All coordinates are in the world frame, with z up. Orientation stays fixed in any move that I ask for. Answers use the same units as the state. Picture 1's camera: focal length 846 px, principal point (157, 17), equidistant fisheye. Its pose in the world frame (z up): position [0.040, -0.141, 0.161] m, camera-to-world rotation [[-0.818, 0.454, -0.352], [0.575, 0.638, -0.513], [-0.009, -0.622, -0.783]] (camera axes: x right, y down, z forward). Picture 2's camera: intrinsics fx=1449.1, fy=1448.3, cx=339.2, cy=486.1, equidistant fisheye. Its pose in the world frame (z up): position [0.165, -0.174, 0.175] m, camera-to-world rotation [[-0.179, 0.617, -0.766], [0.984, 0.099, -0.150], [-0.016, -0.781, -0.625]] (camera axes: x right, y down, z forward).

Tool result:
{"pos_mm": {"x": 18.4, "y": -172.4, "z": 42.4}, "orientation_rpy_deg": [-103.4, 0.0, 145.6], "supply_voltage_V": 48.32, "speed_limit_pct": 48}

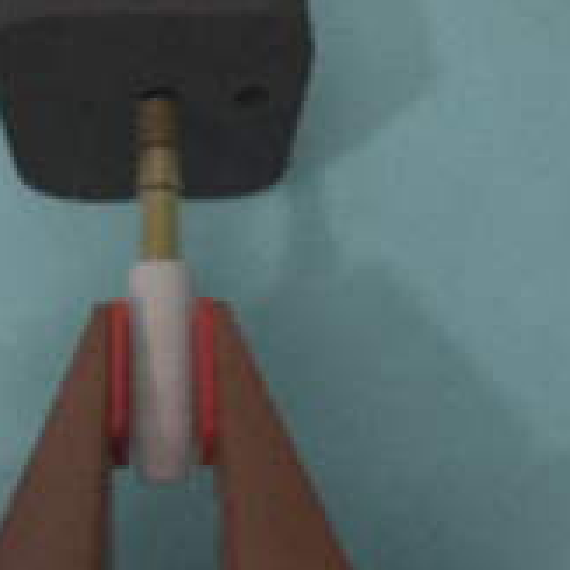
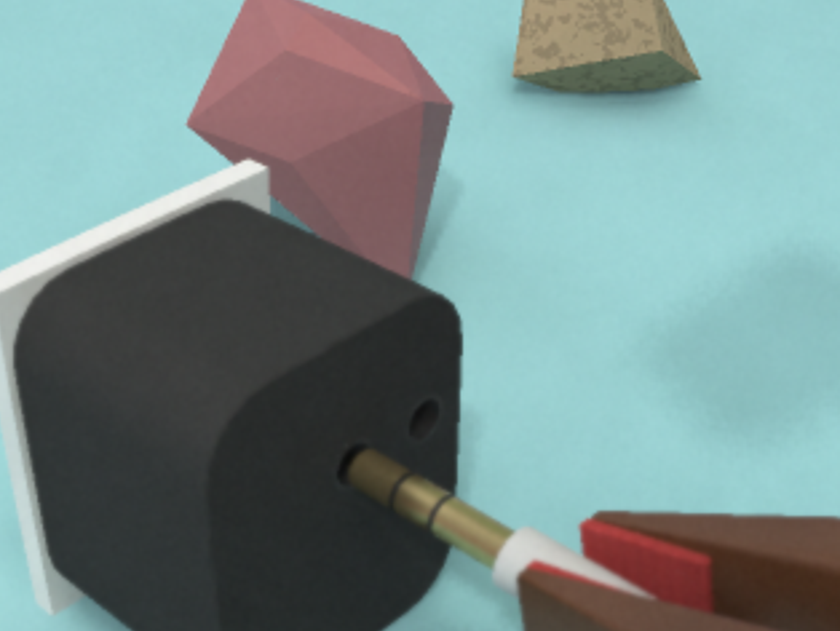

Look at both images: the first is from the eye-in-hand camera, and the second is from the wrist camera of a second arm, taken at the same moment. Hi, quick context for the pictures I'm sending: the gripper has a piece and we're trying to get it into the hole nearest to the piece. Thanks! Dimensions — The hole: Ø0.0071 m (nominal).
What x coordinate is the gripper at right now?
18.4

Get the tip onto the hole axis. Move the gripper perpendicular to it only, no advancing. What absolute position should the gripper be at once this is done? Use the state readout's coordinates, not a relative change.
{"x": 18.0, "y": -172.2, "z": 41.6}
